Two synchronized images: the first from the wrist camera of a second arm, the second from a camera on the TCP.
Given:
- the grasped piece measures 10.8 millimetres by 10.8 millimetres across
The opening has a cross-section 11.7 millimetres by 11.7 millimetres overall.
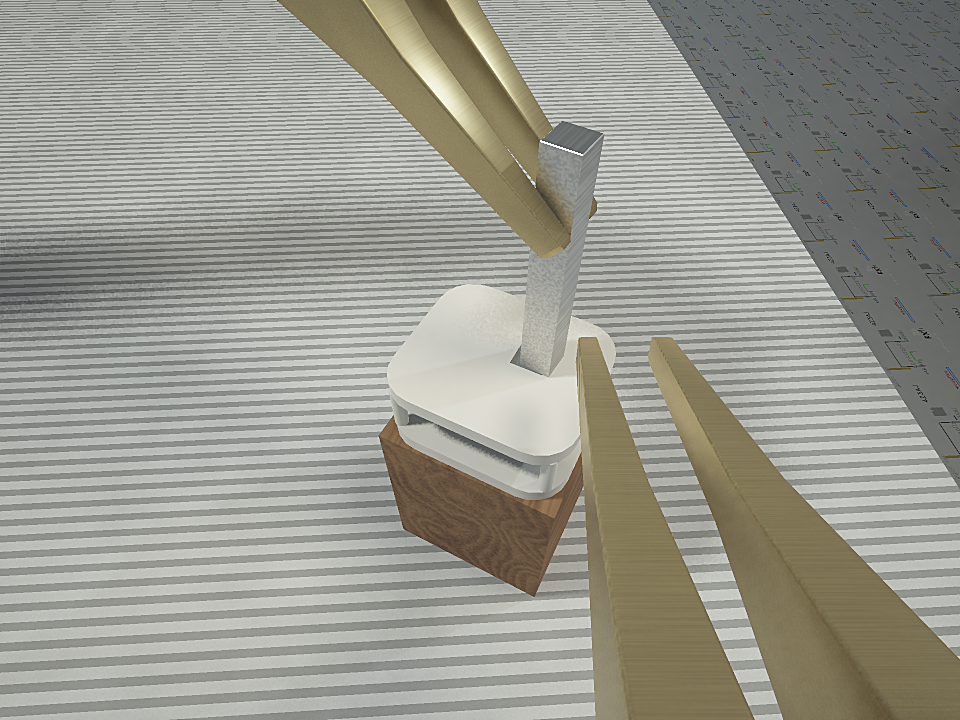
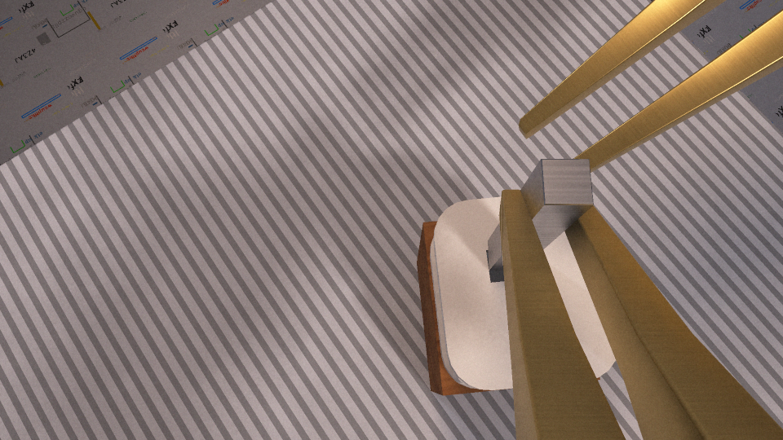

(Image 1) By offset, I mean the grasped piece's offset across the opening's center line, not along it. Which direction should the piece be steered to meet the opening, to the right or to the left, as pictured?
It should be steered to the left.
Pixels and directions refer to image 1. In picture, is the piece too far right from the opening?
Yes
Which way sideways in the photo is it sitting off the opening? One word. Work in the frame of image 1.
right
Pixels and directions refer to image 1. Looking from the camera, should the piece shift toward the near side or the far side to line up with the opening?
Far side
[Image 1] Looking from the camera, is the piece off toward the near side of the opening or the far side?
Near side
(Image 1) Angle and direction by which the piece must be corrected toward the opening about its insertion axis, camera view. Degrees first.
6° counterclockwise
